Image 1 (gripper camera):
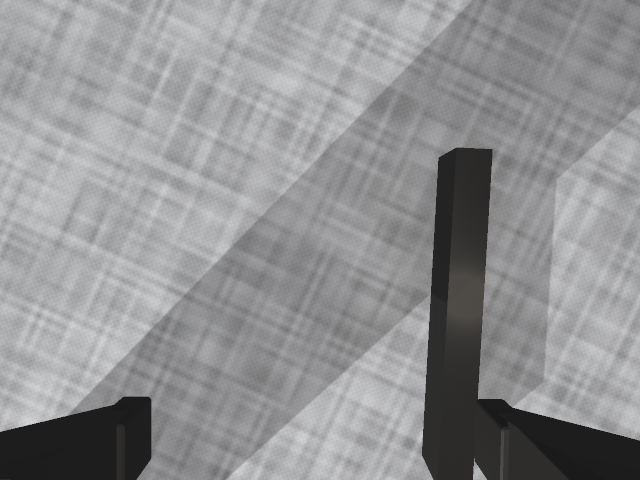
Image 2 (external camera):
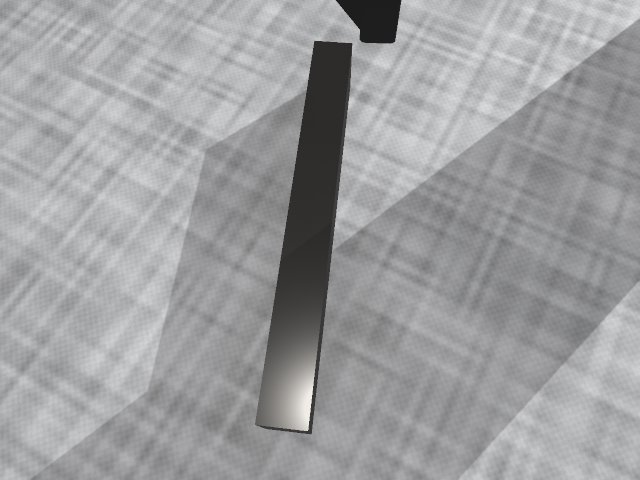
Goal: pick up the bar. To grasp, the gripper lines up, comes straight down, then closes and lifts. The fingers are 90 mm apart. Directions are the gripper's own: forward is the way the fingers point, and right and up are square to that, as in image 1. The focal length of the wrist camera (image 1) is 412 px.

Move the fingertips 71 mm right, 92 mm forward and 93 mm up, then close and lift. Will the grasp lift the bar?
Yes.
